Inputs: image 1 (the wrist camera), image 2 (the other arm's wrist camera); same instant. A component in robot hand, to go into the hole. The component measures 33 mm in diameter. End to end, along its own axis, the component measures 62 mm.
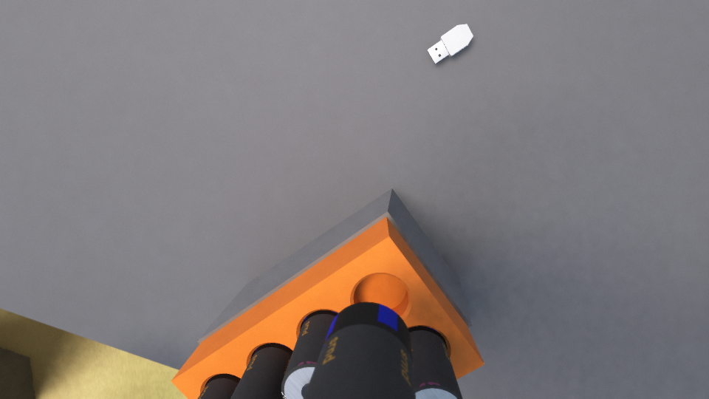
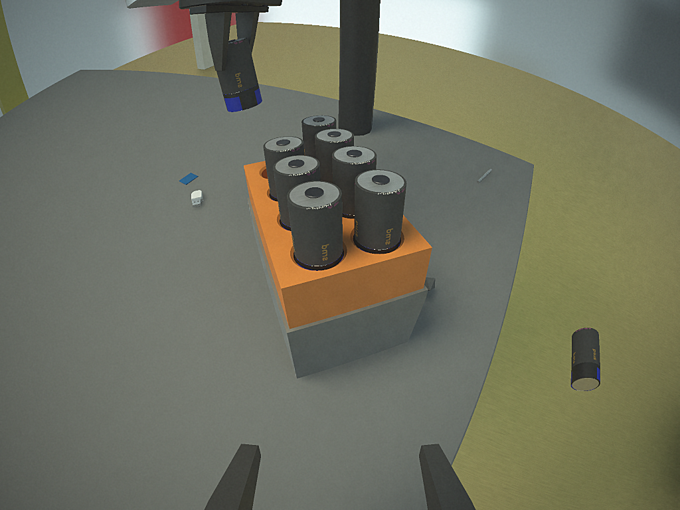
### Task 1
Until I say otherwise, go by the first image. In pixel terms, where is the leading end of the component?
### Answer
[369, 340]
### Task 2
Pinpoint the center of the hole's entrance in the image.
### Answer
[380, 300]
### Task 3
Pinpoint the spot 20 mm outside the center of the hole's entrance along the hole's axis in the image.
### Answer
[381, 320]
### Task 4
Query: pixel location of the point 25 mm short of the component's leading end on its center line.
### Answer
[363, 384]
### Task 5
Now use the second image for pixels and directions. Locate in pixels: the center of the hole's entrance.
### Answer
[278, 170]
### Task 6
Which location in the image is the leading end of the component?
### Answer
[244, 105]
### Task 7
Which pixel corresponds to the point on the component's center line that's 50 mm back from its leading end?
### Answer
[231, 54]
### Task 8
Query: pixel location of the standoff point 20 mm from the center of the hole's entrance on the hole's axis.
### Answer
[276, 151]
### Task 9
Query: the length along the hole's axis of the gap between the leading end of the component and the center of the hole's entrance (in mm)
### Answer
69 mm
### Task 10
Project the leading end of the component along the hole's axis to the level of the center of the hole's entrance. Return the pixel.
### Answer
[254, 171]
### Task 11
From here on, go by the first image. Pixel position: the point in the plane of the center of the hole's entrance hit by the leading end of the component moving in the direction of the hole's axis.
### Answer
[370, 265]
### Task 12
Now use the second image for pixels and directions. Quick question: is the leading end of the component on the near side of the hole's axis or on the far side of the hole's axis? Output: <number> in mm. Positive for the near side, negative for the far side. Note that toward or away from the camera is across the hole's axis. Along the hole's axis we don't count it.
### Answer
-6
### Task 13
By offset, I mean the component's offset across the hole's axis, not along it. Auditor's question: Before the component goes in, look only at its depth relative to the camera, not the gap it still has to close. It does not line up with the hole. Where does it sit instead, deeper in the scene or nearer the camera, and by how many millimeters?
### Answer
Deeper in the scene, 6 mm
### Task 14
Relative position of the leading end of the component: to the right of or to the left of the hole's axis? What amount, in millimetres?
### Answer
Left, 24 mm
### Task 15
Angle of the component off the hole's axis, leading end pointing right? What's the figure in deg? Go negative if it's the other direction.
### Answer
+6.6
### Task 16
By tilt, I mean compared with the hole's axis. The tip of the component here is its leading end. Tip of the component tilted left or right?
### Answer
Right
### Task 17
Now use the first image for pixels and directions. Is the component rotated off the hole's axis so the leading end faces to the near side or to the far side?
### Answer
Far side
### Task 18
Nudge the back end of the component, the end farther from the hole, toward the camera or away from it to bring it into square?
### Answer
Away from it
